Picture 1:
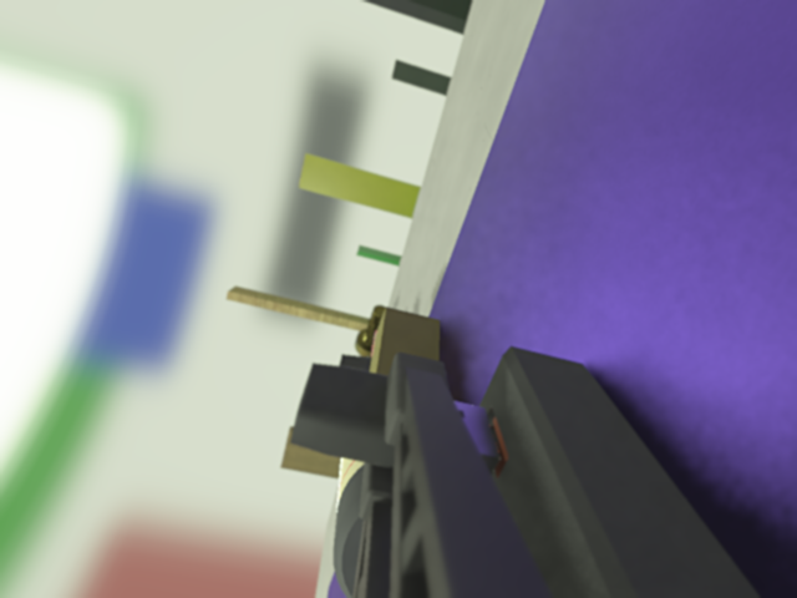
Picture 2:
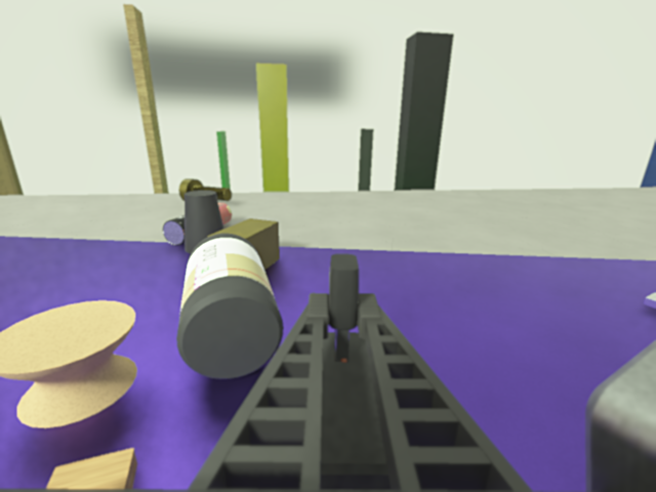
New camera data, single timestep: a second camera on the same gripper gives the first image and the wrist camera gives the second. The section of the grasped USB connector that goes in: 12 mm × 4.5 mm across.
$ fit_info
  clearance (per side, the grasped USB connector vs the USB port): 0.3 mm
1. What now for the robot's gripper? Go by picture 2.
It's lined up and straight, so slide it straight in.
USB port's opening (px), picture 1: [494, 440]
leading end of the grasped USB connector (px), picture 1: [488, 440]
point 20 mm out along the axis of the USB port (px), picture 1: [383, 416]
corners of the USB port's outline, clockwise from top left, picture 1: [491, 405], [508, 457], [497, 479], [482, 425]
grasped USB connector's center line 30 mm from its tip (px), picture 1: [318, 404]
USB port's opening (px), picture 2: [341, 350]
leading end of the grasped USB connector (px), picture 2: [341, 347]
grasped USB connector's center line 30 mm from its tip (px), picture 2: [344, 269]
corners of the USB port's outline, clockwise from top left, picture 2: [334, 339], [347, 339], [349, 362], [334, 361]
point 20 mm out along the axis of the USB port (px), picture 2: [343, 299]
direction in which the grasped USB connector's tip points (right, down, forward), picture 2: [-0.02, 0.94, 0.34]
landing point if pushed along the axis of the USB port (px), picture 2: [341, 350]
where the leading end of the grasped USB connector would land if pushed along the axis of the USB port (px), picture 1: [493, 441]
